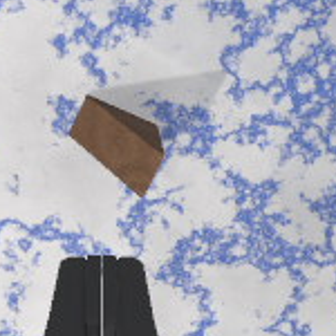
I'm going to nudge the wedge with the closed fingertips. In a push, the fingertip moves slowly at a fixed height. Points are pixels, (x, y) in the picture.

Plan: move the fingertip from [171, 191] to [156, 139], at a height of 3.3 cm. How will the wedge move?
It slides, and turns counterclockwise by about 30° (seen from above).
